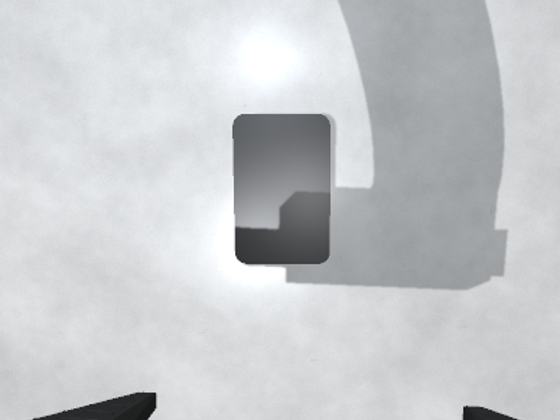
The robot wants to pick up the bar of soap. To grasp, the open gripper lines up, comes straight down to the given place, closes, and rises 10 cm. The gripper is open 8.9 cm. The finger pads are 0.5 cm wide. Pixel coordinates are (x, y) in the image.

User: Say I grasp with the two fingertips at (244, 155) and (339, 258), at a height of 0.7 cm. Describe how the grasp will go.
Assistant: A finger hits the bar of soap on the way in.
